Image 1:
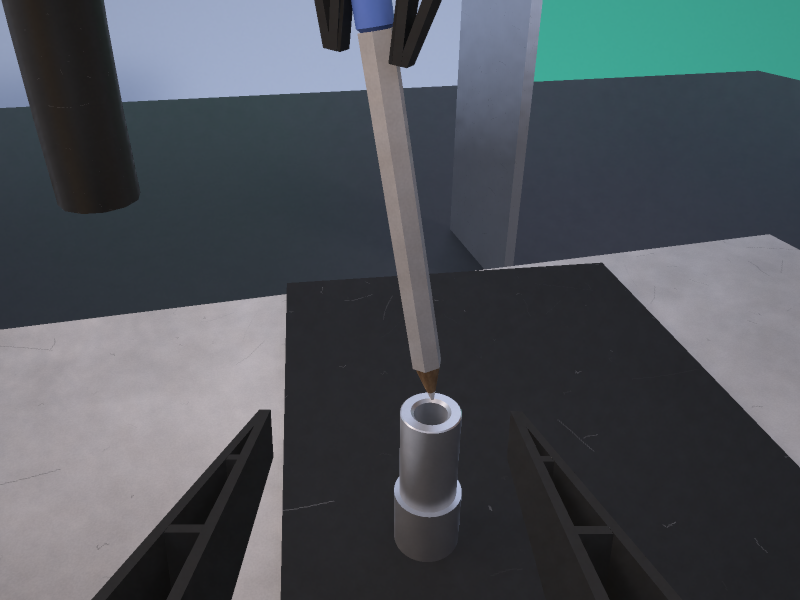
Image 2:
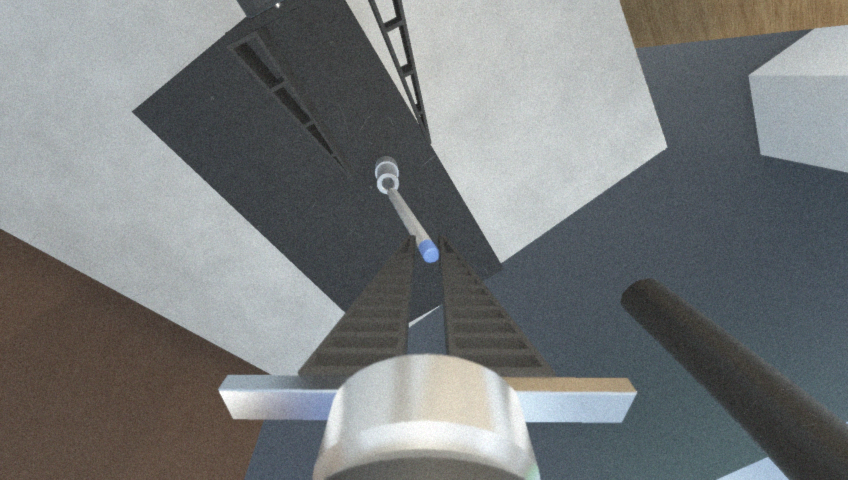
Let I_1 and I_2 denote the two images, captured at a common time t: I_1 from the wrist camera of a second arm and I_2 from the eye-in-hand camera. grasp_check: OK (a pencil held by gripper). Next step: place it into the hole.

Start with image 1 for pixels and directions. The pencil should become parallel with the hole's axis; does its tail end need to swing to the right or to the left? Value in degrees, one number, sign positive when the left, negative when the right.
-9
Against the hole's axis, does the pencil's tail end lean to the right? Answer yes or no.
No
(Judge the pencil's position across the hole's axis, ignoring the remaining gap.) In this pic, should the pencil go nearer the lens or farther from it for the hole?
Nearer
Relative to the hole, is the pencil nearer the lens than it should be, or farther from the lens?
Farther
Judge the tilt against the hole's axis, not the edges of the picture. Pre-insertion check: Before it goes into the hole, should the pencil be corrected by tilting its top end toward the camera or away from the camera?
Its top end should be tilted 3° toward the camera.
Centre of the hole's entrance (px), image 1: [431, 411]
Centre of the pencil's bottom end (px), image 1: [432, 399]
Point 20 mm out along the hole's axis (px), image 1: [433, 363]
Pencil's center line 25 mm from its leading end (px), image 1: [422, 336]
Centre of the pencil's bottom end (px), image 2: [389, 188]
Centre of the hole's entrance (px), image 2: [387, 184]
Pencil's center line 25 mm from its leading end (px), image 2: [394, 197]
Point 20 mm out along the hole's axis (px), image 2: [388, 190]
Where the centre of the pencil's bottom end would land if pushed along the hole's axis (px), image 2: [389, 187]
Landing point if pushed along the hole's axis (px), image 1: [432, 404]
